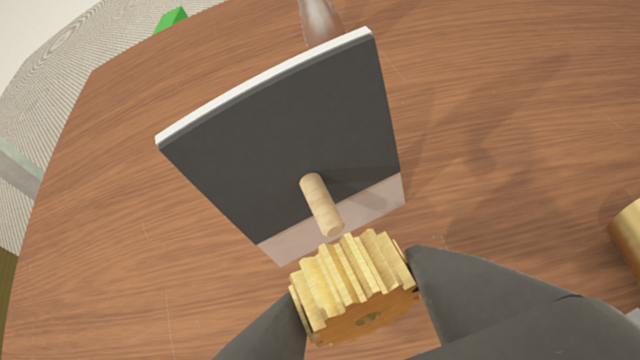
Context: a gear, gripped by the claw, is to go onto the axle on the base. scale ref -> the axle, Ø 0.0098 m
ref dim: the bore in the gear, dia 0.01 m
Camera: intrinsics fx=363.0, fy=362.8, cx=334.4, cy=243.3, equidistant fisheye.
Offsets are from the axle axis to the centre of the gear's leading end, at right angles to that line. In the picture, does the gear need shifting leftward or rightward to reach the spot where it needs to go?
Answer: It needs shifting rightward.
